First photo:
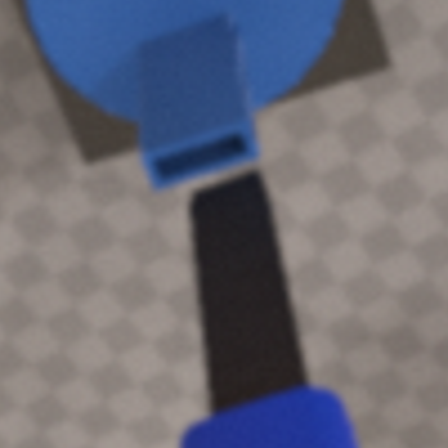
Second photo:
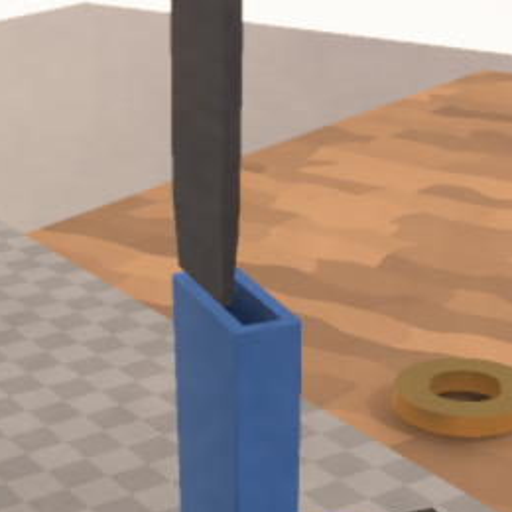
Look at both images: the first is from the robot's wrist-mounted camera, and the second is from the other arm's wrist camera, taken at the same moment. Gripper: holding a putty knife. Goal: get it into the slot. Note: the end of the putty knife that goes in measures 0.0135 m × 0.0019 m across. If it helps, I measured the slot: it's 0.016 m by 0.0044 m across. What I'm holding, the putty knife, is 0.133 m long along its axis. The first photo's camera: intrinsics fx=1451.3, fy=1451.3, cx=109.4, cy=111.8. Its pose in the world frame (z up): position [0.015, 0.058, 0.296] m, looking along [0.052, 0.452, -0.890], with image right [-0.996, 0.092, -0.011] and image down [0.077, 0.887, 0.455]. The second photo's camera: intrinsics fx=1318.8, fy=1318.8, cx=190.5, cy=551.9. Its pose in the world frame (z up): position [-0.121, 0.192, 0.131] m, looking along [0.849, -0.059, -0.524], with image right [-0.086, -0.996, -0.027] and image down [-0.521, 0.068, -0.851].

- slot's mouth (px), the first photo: x=200, y=156
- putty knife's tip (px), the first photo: x=225, y=181
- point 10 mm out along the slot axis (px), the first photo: x=203, y=186
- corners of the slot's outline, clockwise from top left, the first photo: x=151, y=160, x=241, y=131, x=249, y=152, x=160, y=181
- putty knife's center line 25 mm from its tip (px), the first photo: x=237, y=259
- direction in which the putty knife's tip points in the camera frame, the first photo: [0.00, -0.43, 0.90]
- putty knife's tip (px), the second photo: x=204, y=285
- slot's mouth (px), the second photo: x=234, y=296
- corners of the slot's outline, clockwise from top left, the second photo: x=189, y=276, x=225, y=270, x=282, y=319, x=243, y=325
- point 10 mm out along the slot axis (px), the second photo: x=233, y=204
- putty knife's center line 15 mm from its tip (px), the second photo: x=204, y=138
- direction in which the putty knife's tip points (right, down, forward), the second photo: [0.00, 0.84, 0.54]
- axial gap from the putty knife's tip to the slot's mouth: 3.0 mm
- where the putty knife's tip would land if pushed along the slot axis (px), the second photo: x=204, y=312
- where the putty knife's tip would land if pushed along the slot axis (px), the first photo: x=224, y=172
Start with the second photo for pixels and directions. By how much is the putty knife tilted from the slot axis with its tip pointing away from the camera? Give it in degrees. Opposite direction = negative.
0.8
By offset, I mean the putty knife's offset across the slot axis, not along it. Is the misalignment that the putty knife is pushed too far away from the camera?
No
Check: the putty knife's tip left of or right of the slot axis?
left
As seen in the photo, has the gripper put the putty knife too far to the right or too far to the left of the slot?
It has put it too far to the left.
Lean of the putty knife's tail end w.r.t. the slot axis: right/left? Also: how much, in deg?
1.4° right
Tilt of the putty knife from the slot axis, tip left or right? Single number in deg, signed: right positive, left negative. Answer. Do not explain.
-1.4
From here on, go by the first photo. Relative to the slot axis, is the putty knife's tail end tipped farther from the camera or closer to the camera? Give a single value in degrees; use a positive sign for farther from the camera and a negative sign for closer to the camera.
-1.3
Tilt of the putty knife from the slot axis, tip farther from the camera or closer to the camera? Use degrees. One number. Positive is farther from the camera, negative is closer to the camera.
1.3
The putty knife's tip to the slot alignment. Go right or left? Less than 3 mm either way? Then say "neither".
left
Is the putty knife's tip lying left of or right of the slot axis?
right
